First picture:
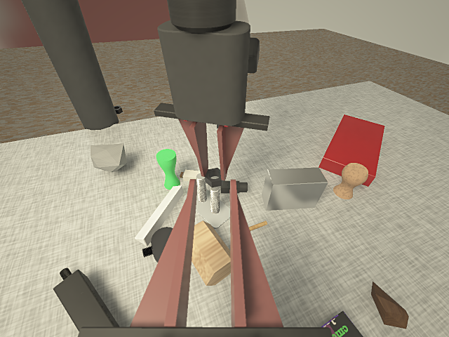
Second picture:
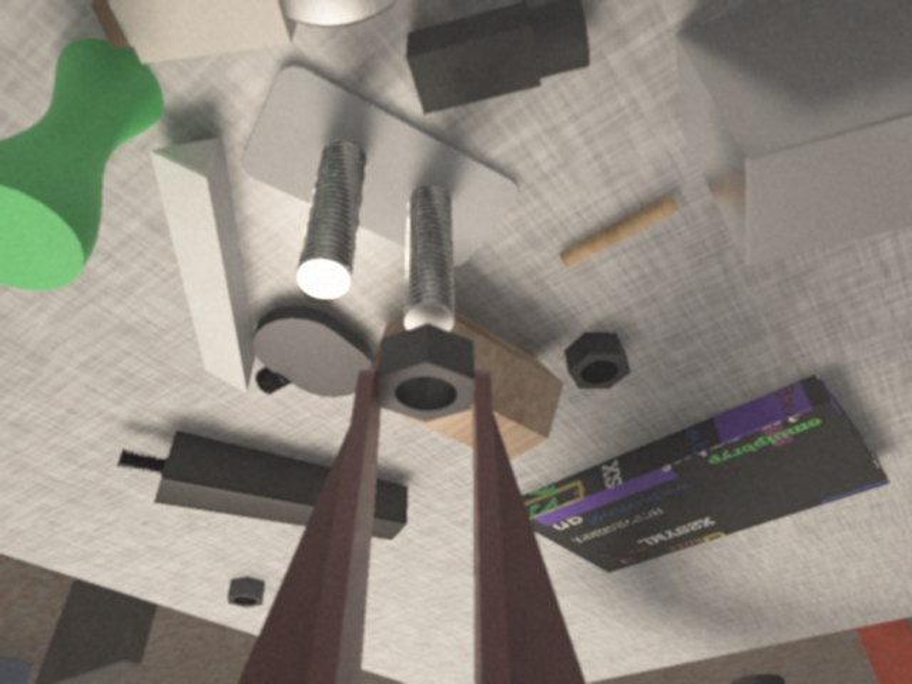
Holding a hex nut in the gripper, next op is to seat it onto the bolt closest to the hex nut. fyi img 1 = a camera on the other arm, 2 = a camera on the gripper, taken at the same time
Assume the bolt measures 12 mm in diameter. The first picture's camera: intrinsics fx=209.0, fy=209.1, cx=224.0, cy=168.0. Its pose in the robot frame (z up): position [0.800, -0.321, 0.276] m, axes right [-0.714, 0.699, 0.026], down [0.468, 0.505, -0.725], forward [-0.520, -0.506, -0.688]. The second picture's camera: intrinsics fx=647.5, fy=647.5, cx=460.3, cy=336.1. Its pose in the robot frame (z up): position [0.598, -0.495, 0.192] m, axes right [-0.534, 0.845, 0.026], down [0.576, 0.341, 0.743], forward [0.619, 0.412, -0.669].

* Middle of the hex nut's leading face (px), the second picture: [427, 354]
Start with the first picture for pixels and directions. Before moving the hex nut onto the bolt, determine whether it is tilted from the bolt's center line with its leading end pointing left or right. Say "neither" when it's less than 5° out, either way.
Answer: neither
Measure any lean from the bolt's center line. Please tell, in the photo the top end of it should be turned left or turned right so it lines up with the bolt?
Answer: right
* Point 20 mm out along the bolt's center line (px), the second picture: [428, 392]
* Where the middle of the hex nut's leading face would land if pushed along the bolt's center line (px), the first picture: [215, 186]
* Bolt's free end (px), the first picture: [214, 187]
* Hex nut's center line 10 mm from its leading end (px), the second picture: [426, 393]
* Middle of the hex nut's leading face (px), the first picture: [215, 180]
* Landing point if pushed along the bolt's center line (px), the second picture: [428, 318]
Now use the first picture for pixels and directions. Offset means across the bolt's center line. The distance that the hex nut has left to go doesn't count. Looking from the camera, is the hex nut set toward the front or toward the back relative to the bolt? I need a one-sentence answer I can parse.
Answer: It is set toward the back.
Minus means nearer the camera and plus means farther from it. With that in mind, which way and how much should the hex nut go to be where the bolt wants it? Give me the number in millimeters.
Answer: -1 mm
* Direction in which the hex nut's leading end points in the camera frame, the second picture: [0.00, -0.78, 0.62]
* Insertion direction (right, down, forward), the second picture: [-0.03, -0.74, 0.67]
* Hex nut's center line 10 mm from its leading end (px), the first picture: [214, 174]
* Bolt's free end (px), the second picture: [429, 322]
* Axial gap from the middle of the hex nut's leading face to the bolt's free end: 11 mm
